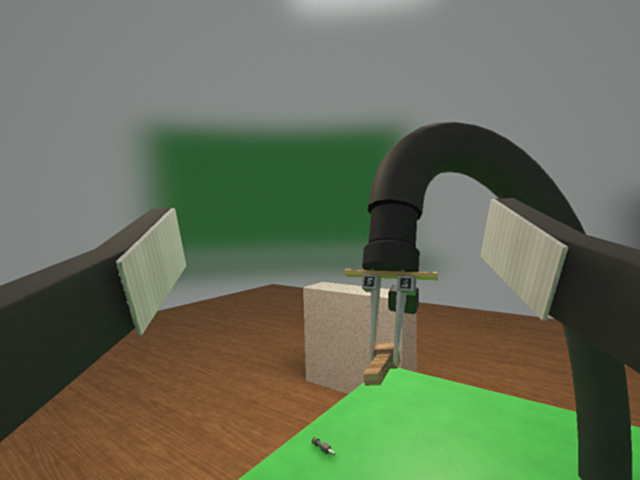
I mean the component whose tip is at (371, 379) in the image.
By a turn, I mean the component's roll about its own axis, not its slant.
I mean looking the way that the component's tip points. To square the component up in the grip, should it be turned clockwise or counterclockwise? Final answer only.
counterclockwise
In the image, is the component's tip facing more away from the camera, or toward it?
toward
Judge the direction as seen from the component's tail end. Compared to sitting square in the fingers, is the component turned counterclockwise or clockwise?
clockwise
